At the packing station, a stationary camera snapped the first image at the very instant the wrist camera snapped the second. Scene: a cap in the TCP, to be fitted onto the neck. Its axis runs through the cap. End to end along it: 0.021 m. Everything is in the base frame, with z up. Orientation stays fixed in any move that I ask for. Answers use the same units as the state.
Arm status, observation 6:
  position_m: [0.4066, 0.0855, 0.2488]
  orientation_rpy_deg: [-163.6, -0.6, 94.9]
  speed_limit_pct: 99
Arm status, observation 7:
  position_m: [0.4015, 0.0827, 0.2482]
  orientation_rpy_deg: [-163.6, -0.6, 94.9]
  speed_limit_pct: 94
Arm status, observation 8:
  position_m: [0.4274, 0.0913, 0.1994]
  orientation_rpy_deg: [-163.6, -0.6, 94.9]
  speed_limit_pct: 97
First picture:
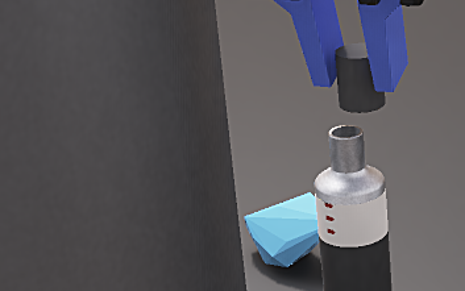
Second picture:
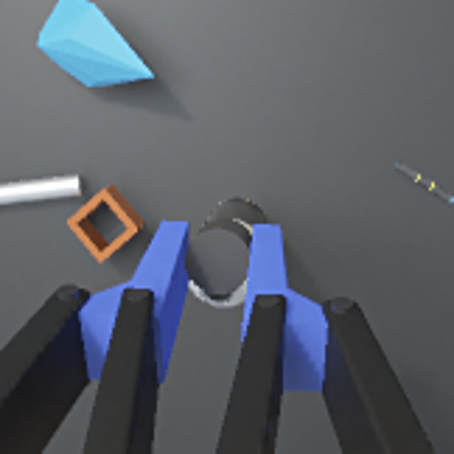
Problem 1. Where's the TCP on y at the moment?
0.0913
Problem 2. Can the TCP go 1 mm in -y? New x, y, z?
[0.4274, 0.0903, 0.1994]
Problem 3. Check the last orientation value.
[-163.6, -0.6, 94.9]
